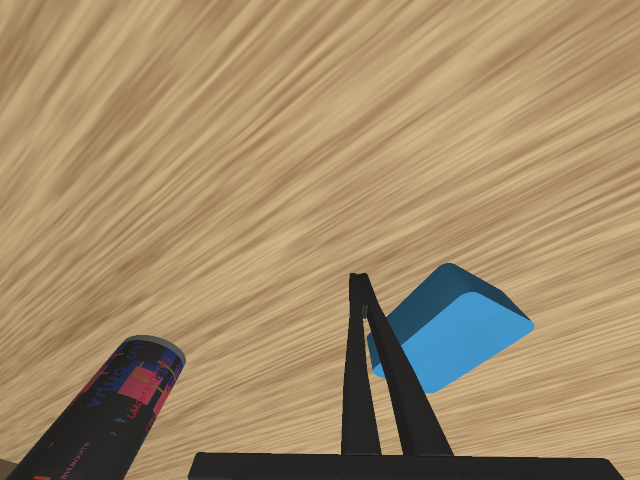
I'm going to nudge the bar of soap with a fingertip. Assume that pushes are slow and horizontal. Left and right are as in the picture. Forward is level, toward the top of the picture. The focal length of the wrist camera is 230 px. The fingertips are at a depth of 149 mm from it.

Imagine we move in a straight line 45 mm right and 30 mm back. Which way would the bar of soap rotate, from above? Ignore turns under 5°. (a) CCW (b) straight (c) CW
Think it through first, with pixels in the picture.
The push goes from (357, 279) to (417, 313).
In the picture, it goes mostly right.
The center of mass is at (438, 333). Projected to the push's height, it's at (432, 323).
The push's line passes through the center of mass.
Pushing right, through the center of mass, slides it with almost no turn.
Answer: b
